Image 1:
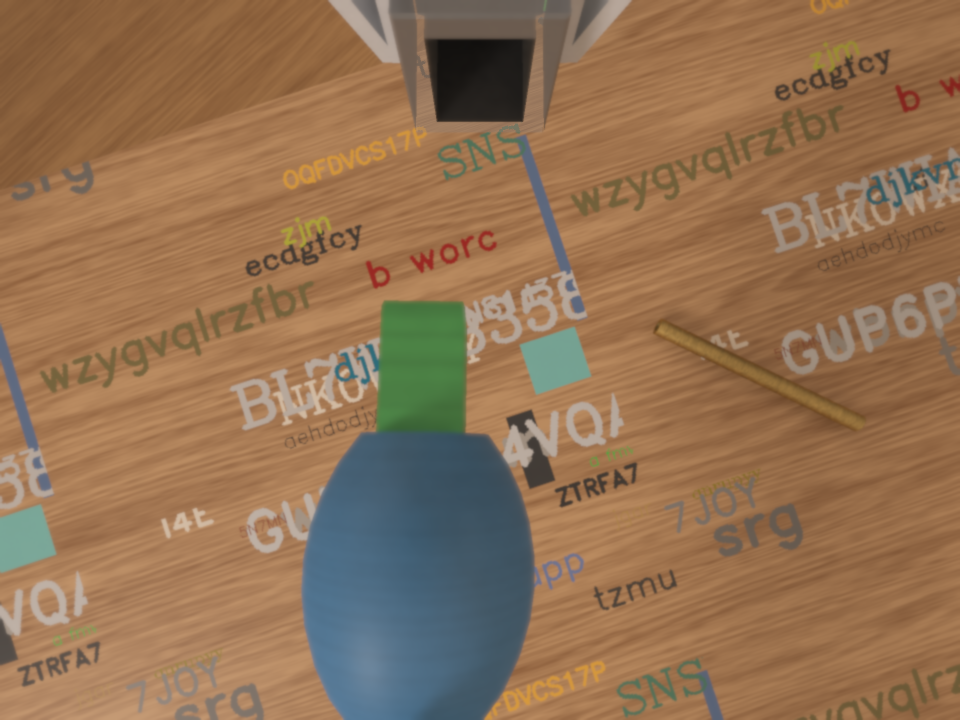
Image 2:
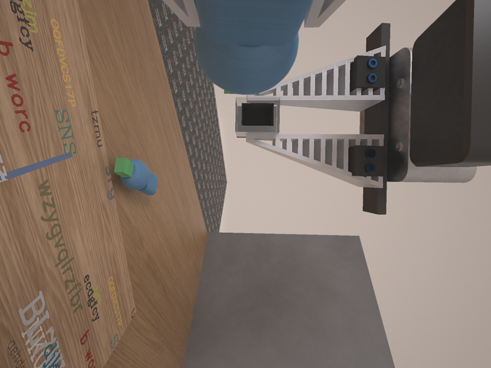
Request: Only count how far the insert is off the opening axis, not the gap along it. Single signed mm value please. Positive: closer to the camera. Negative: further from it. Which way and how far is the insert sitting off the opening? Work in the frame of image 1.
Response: -8.3
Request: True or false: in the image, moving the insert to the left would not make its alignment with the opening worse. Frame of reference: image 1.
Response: False
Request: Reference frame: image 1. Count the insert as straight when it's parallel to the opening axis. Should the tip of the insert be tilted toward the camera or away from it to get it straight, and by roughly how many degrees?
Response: Toward the camera, 4°
